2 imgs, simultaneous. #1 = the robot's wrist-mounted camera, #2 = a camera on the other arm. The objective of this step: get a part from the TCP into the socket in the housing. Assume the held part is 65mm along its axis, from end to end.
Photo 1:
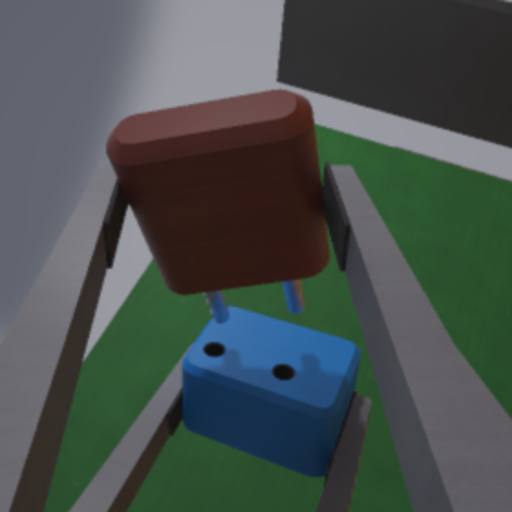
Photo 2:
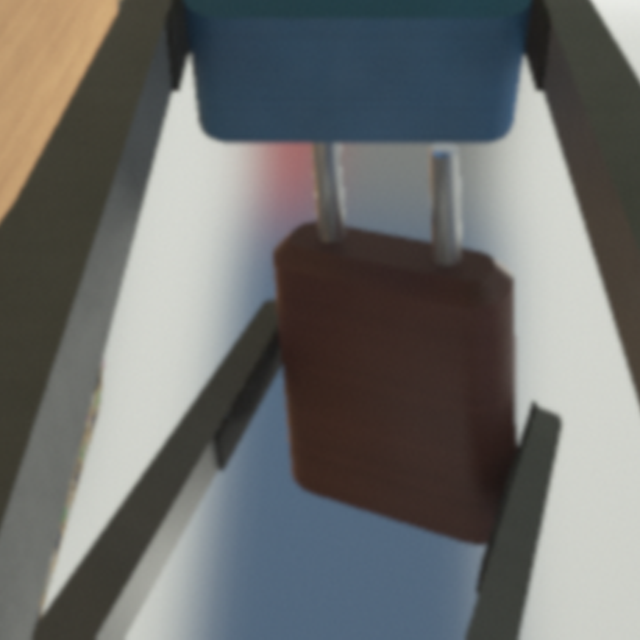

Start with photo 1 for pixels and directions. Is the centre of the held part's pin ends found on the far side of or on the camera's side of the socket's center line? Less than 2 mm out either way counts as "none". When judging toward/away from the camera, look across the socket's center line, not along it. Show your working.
Photo 1: tip at [258, 312], socket at [248, 360]
Photo 2: tip at [382, 138], socket at [388, 103]
Let g be the gap along the axis, d the offset away from photo 1's camera, and s the offset to the right in photo 1
s ≈ 2.1 mm
In photo 1 it looks 11.9 mm out along the axis: 0.73 g + 0.68 d - 0.01 s = 11.9
In photo 2 it looks 5.2 mm out along the axis: 0.72 g - 0.67 d - 0.2 s = 5.2
Solving: g = 12.1 mm, d = 4.6 mm
Final answer: far side
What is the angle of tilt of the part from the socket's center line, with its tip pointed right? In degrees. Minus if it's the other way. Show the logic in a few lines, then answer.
Tip at [258, 312]
50 mm back along its center line: [220, 173]
If it were straight, that would be at [268, 126]
The difference has a component of 44.4 px left
At about 4.89 px/mm, that's 44.4 / 4.89 = 9.1 mm
Its back end leans asin(9.1 / 50) = 10° that way, so its tip points right
Final answer: 10
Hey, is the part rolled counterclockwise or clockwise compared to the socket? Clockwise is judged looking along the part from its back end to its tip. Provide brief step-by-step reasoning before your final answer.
Across its tip, its midline runs from [213, 318] to [304, 306]
Matched to the socket, that would run from [217, 301] to [302, 323]
So it's rolled about 25° counterclockwise
Final answer: counterclockwise
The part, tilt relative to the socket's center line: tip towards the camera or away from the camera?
away
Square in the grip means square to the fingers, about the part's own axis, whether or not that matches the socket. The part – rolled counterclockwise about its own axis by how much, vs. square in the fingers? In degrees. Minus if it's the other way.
2
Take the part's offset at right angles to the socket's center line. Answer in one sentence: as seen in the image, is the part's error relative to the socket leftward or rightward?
Its error is rightward.
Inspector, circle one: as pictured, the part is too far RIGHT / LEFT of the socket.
Right
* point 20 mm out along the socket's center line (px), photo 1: [251, 297]
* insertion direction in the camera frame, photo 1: [-0.01, 0.88, 0.48]
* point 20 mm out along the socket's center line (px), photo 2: [384, 201]
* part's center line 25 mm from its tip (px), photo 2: [390, 287]
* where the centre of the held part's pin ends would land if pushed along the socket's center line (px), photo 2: [384, 78]
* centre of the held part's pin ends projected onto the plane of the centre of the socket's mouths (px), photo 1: [257, 348]
